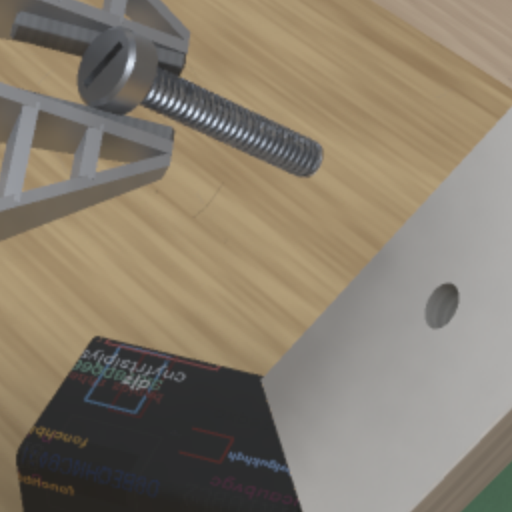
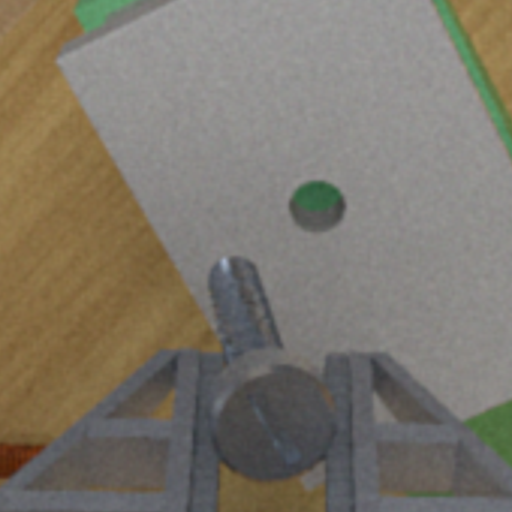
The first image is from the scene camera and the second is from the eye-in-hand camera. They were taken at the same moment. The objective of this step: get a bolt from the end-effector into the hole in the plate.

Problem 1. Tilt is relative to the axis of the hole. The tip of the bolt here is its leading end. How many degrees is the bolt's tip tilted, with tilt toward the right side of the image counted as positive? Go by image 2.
-7°
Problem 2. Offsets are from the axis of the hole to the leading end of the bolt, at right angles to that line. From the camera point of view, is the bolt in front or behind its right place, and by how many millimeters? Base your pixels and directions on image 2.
In front, 3.9 mm
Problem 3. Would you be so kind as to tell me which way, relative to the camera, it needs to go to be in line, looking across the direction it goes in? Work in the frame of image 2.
Away from the camera
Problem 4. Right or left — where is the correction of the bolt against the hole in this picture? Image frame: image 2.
Right
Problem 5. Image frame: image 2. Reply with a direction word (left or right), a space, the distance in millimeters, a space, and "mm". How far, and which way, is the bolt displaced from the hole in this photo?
left 10.1 mm
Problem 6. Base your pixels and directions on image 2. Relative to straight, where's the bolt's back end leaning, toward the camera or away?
It's leaning toward the camera.
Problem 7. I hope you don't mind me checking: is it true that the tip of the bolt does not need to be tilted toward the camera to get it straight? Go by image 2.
No
